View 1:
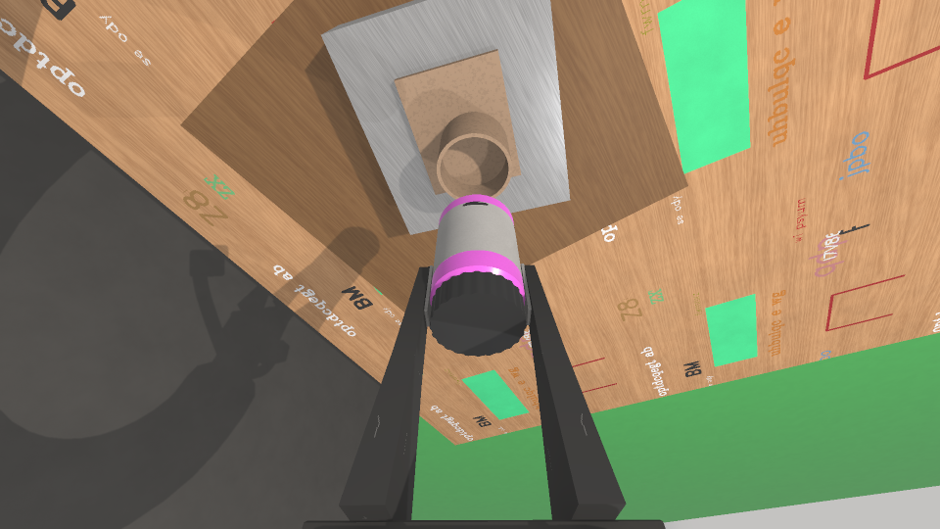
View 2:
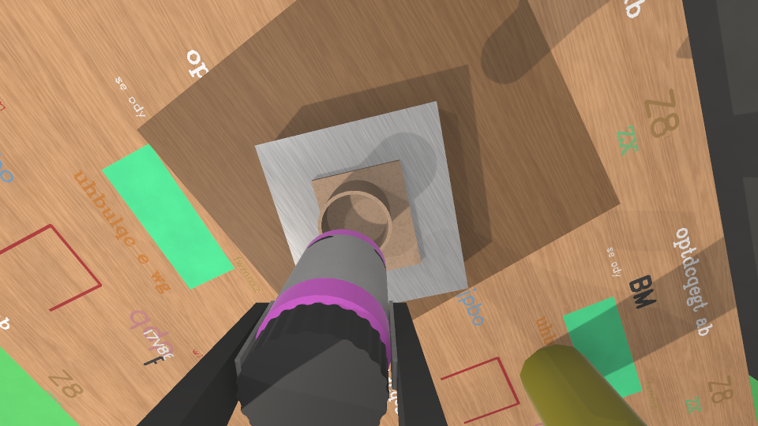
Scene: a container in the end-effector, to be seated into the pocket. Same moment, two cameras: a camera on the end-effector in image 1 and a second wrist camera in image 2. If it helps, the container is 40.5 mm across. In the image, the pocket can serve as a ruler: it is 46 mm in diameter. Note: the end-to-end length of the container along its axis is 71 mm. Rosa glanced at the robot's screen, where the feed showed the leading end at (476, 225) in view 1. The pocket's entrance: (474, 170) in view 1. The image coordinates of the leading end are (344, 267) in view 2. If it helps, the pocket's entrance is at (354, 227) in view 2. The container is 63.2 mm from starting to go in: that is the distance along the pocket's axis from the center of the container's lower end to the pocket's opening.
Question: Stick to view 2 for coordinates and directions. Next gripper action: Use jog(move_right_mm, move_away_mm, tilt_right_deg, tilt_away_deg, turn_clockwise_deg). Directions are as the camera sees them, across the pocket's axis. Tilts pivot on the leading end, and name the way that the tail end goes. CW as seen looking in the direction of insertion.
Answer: jog(0.7, 1.0, 0, 0, 0)
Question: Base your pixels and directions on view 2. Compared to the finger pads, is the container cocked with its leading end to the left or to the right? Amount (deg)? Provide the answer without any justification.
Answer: 0°
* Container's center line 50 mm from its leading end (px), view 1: (477, 289)
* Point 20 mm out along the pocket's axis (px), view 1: (474, 185)
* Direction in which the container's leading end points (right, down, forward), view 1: [0.00, -0.64, 0.76]
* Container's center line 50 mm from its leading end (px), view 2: (326, 338)
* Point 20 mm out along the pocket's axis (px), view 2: (352, 237)
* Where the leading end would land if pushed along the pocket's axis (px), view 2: (354, 225)
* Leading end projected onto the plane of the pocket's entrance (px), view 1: (475, 172)
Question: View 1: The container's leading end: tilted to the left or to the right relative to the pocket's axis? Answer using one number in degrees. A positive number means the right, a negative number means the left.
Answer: 0
